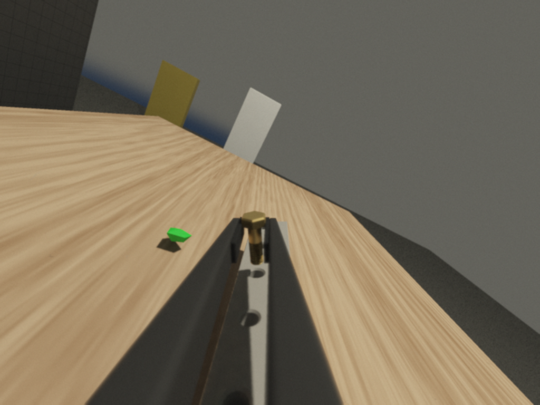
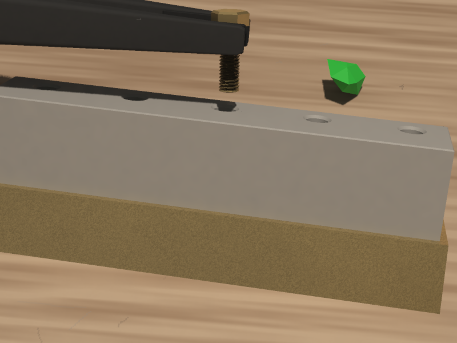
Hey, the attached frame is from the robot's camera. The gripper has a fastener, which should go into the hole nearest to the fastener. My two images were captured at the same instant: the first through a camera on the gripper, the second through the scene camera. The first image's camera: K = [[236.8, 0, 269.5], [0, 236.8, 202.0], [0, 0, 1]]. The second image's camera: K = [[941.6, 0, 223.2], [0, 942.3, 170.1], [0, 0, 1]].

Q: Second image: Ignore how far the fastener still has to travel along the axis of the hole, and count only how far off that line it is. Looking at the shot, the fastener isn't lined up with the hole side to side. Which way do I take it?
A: Left
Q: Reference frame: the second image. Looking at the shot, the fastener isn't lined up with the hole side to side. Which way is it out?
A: Right
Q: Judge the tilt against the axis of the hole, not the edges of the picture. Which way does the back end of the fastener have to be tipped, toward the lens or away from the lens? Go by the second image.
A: Toward the lens
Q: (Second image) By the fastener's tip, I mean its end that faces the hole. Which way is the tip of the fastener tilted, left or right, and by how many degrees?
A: Right, 3.9 degrees
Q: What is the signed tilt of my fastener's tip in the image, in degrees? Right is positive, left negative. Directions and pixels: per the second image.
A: 3.9°
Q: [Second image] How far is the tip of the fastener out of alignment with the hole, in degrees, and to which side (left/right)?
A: 3.9 degrees, right
